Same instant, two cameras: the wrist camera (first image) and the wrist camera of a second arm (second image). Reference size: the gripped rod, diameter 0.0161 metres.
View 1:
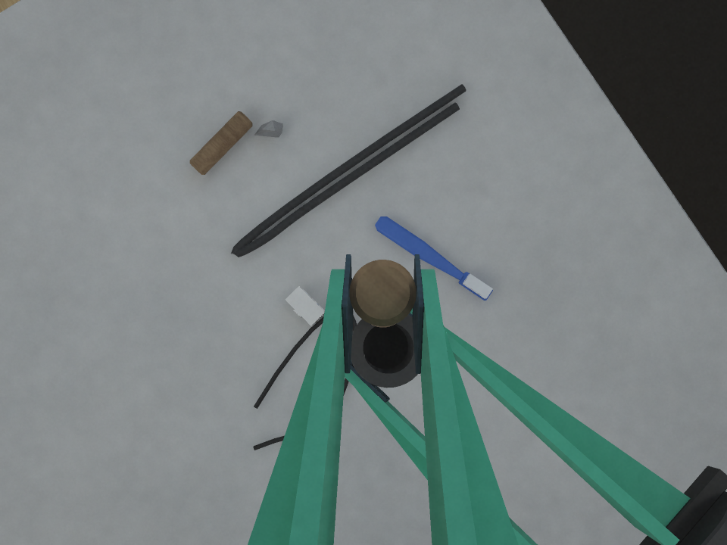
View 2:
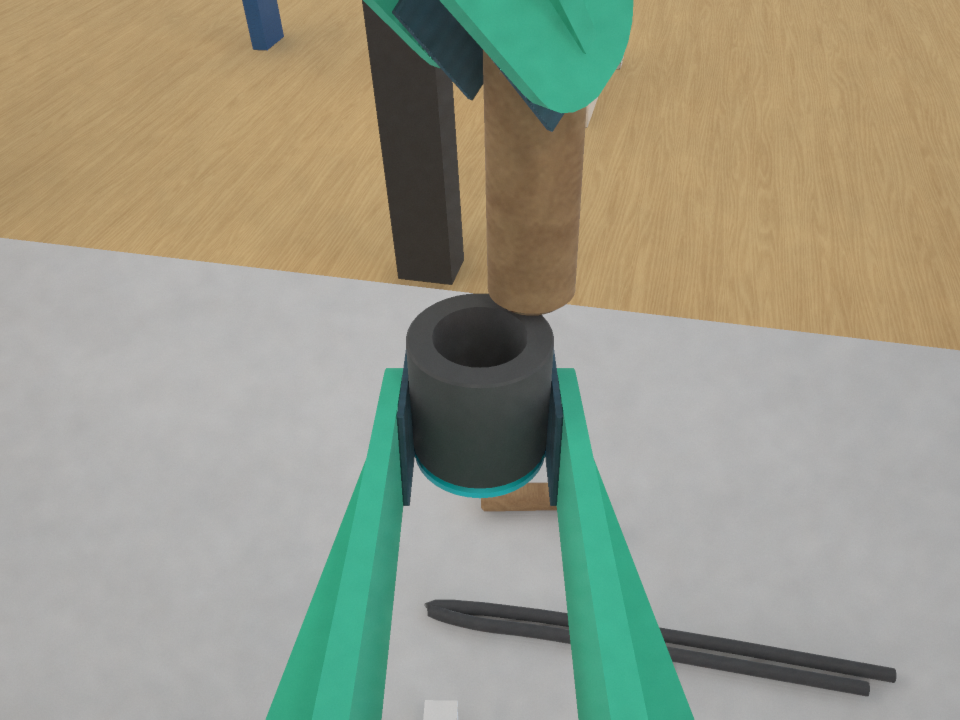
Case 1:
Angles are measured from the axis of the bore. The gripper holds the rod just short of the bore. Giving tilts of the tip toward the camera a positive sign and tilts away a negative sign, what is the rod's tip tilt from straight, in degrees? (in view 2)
+2°
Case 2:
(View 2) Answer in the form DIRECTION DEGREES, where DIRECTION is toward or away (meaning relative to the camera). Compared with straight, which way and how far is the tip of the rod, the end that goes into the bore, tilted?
toward 2
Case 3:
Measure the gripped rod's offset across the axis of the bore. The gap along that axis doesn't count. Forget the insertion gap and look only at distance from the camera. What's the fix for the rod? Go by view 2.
Move it toward the camera.
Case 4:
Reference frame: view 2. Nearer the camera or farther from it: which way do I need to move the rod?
Nearer the camera.
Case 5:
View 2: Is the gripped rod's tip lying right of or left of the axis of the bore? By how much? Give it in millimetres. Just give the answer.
right, 9 mm
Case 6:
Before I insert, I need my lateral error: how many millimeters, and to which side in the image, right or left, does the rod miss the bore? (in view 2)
9 mm, right
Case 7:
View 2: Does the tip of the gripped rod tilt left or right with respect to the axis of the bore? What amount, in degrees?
right, 1°
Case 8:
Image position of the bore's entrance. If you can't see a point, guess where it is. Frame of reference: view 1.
(388, 348)
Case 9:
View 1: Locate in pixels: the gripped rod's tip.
(382, 303)
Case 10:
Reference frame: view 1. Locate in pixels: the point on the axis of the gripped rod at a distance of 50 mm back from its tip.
(382, 294)
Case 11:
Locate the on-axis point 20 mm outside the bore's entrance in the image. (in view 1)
(391, 350)
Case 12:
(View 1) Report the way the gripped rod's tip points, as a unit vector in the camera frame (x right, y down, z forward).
[0.03, 0.09, 1.00]
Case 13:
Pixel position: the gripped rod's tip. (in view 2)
(531, 295)
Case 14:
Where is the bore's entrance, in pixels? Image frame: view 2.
(479, 335)
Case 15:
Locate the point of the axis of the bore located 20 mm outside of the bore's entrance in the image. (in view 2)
(479, 238)
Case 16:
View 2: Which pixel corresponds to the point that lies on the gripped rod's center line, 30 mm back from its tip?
(534, 142)
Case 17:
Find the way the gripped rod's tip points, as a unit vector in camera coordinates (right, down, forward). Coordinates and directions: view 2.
[0.02, 0.77, 0.63]
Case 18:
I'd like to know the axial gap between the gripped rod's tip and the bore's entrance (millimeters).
0 mm
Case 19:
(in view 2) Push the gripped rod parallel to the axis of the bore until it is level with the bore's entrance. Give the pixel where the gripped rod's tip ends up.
(531, 296)
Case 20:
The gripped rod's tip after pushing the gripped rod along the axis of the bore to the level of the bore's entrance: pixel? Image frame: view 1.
(382, 303)
